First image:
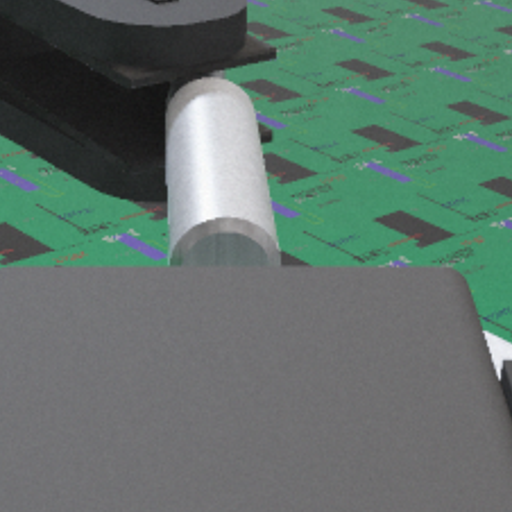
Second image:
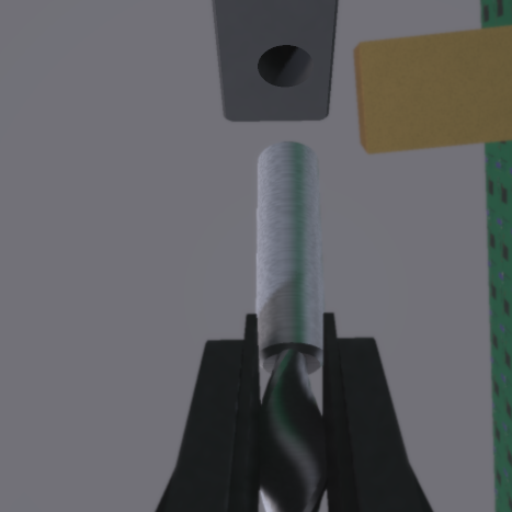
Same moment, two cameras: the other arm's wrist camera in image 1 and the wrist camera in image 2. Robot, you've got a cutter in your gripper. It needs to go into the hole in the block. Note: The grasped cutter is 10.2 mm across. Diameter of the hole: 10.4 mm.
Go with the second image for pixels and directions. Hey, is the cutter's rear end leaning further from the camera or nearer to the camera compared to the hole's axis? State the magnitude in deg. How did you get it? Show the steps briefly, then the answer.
If it were straight, the cutter would be seen about 51° from end-on
It's seen about 48° from end-on
Its rear end leans 51 - 48 = 3° nearer to the camera, so its leading end points further from the camera
Final answer: Nearer, 3°

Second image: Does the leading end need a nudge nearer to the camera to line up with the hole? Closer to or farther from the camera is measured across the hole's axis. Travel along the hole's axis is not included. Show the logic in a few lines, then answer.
The second image: leading end at (288, 158), hole at (285, 66)
The first image: leading end at (226, 272), hole at (257, 411)
Let g be the gap along the axis, d the offset away from the second image's camera, and s the offset to the right in the second image
s ≈ -0.1 mm
In the second image it looks 14.7 mm out along the axis: 0.69 g + 0.72 d = 14.7
In the first image it looks -2.4 mm across the axis (right is positive): 1.0 d - 0.07 s = -2.4
Solving: g = 23.8 mm, d = -2.4 mm
Final answer: No

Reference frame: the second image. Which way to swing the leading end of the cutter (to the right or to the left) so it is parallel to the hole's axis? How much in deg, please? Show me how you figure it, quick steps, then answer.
Leading end at (288, 158)
50 mm back along its center line: (292, 443)
If it were straight, that would be at (298, 448)
The difference has a component of 5.8 px to the left
At about 7.45 px/mm, that's 5.8 / 7.45 = 0.8 mm
Its rear end leans asin(0.8 / 50) = 1° that way, so its leading end points to the right
Final answer: Left, 1°
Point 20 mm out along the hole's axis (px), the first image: (252, 293)
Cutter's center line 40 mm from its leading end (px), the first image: (209, 112)
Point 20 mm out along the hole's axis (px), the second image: (288, 150)
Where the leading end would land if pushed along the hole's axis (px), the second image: (284, 57)
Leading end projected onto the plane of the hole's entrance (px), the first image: (225, 409)
